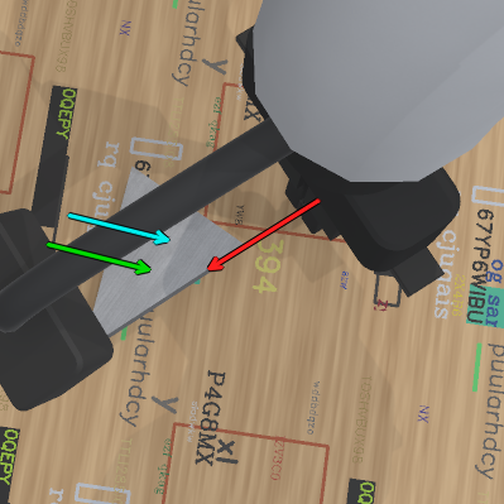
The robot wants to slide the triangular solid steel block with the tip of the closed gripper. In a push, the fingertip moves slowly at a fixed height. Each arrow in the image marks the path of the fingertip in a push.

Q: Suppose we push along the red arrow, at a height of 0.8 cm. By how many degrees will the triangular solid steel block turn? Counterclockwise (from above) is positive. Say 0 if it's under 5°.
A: -23
